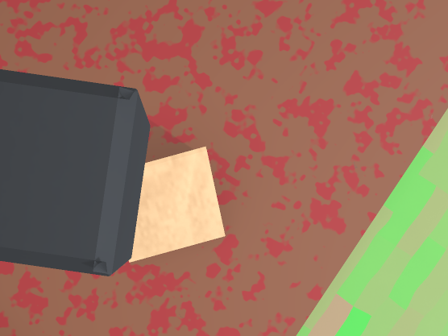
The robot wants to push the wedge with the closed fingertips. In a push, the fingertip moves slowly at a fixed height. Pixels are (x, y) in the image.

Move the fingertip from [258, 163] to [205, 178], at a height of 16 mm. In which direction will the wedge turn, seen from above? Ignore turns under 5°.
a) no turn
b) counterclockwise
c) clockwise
a
